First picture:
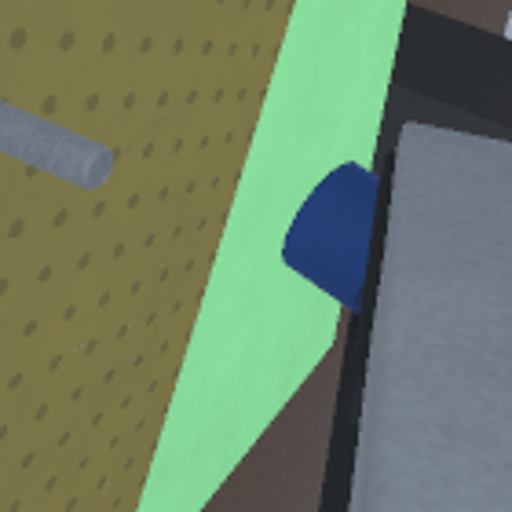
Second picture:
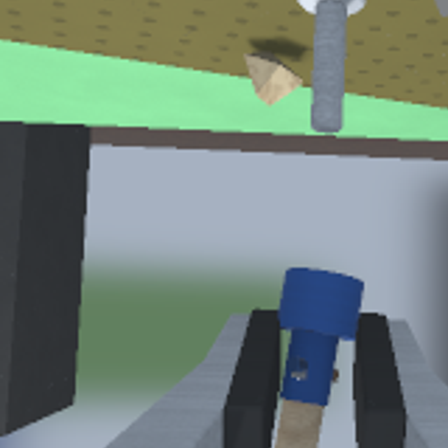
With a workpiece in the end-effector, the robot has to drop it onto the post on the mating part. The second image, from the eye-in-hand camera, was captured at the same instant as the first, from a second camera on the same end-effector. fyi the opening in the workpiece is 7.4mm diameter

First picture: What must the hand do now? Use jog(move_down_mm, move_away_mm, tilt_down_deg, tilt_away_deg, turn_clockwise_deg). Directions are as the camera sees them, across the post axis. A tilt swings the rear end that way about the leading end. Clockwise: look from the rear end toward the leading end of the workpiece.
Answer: jog(6.8, -7.0, -10, 1, 0)
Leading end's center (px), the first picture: (320, 213)
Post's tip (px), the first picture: (101, 169)
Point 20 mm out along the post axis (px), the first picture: (219, 221)
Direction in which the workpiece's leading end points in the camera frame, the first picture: [-0.82, -0.51, 0.26]
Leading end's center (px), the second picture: (325, 276)
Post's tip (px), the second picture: (326, 130)
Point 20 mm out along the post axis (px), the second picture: (322, 224)
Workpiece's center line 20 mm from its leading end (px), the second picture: (309, 366)
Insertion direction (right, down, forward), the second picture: [0.04, -1.00, 0.07]
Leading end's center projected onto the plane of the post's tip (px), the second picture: (330, 140)
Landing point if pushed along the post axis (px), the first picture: (144, 138)
